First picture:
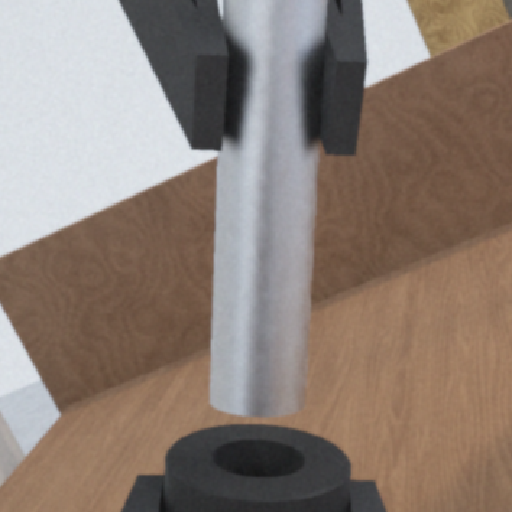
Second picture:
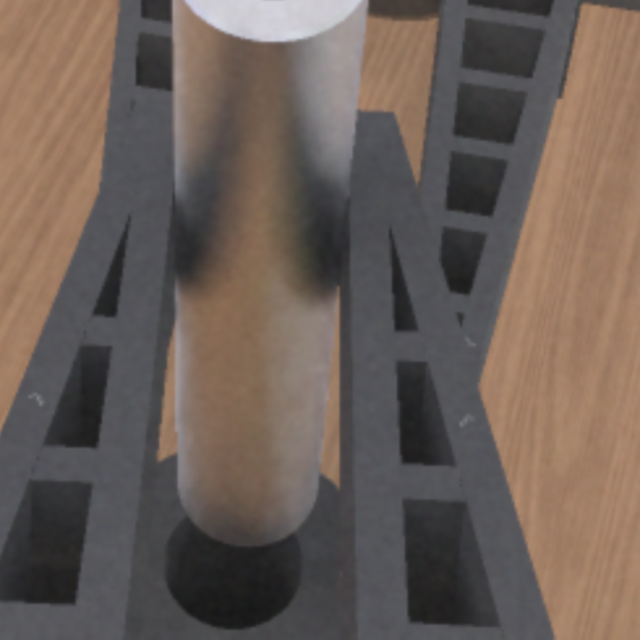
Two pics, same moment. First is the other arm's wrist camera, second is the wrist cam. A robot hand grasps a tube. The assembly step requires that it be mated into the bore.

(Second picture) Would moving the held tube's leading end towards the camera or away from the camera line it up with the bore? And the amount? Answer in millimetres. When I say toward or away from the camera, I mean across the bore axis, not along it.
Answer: towards, 3.3 mm
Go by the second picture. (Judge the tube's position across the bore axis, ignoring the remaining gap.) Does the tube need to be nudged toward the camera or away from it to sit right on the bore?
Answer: Toward it
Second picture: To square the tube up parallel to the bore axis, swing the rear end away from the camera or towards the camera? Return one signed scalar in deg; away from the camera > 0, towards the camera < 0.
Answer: +4
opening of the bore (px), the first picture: (258,457)
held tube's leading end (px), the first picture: (257,402)
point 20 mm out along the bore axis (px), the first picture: (266,324)
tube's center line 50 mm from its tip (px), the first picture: (274,24)
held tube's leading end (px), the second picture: (247,479)
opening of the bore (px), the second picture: (233,563)
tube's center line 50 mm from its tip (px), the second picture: (261,178)
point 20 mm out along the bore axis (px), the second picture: (237,451)
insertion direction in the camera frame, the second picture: [-0.02, 0.72, 0.69]
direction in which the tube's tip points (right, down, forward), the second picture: [-0.02, 0.67, 0.74]
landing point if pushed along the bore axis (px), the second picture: (245,532)
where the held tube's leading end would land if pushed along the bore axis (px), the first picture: (253,467)
